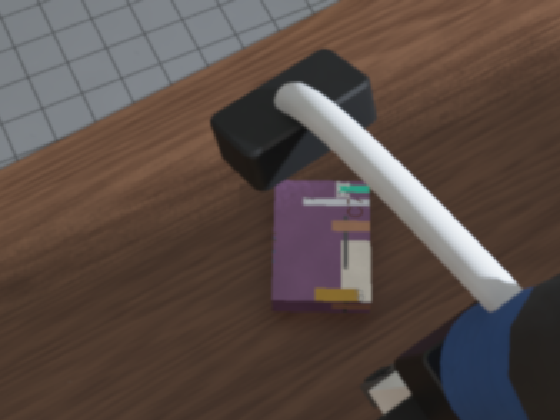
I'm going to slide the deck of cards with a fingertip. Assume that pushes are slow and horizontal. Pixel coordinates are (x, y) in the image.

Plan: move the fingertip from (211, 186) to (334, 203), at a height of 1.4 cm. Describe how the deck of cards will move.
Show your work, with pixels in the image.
In the image, it goes mostly right.
The center of mass is at (321, 245).
The push's line passes above the center of mass.
Pushing right, above the center of mass, turns it clockwise.
Answer: It slides, and turns clockwise by about 45° (seen from above).
